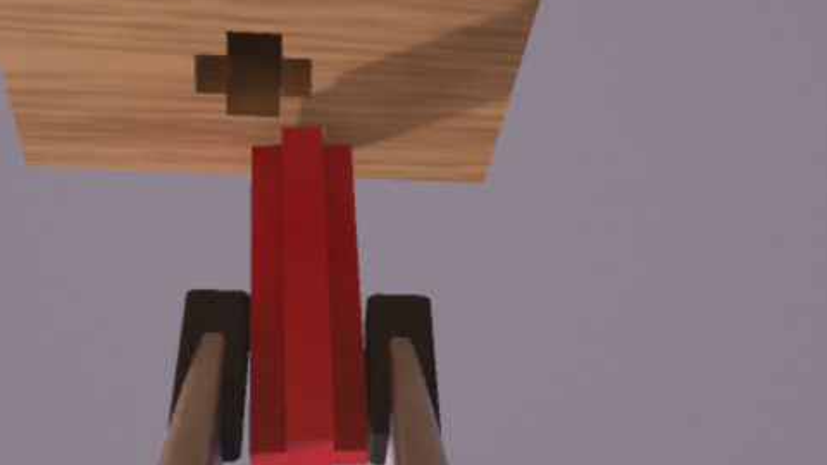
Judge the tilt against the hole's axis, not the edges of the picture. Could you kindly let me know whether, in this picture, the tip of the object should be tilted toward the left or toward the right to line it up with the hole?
The tip should be tilted toward the right.
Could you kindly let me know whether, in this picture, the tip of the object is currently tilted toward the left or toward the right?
The tip is tilted toward the left.
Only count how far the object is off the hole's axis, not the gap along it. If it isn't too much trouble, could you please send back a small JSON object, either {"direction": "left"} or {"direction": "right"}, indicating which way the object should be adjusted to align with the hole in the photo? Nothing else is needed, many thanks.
{"direction": "left"}
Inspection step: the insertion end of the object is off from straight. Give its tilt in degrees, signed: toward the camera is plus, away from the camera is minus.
6°
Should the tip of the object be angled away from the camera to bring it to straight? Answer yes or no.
yes
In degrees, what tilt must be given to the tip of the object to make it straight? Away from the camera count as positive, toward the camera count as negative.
+6°
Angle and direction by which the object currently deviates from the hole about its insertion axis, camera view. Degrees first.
2° counterclockwise
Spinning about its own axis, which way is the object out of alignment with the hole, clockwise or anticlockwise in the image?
It's out anticlockwise.
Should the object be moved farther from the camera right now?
No
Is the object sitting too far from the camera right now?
Yes
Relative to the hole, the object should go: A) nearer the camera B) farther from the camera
A
